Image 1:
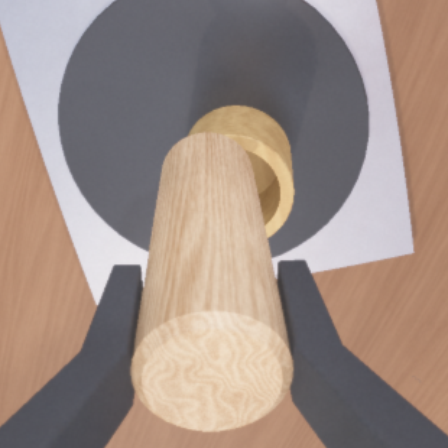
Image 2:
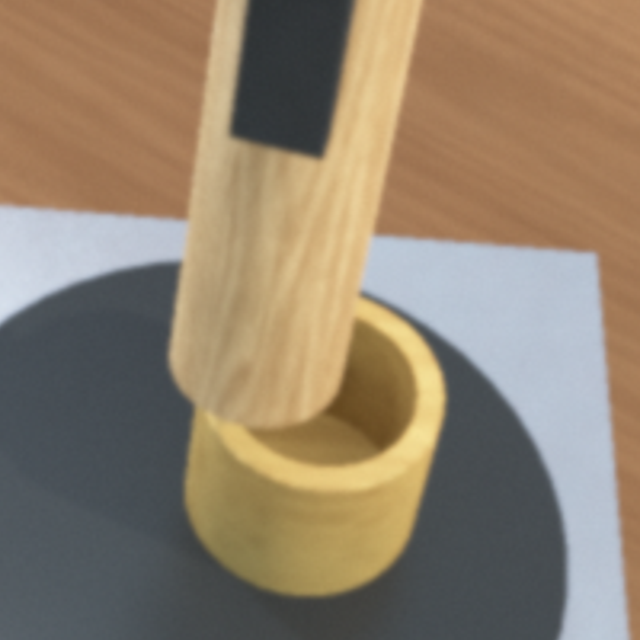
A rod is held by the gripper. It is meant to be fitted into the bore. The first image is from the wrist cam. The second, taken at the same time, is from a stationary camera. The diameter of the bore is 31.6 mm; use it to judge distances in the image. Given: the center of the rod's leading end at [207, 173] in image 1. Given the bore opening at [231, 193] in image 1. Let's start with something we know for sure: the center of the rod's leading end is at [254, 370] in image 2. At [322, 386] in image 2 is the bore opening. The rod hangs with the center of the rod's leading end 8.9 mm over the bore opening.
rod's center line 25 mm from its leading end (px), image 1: [208, 208]
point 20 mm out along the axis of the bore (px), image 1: [227, 222]
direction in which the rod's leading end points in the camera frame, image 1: [0.01, -0.32, 0.95]
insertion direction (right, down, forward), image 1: [0.13, -0.32, 0.94]
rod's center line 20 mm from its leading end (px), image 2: [269, 283]
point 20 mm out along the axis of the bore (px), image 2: [337, 312]
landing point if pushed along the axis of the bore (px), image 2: [249, 402]
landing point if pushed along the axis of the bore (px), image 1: [209, 162]

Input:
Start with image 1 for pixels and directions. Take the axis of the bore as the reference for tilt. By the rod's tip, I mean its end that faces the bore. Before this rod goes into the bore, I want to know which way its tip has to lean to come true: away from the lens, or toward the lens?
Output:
Toward the lens

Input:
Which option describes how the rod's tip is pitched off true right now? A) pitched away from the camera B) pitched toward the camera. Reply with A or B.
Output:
A

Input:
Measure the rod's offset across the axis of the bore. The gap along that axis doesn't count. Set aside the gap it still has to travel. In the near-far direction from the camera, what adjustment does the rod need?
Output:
Move it farther from the camera.

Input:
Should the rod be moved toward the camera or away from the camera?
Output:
away from the camera

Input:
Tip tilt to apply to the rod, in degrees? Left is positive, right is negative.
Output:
-6°

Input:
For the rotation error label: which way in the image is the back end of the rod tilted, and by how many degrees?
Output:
Right, 6°

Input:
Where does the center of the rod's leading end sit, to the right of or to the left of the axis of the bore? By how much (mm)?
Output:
left, 8.8 mm
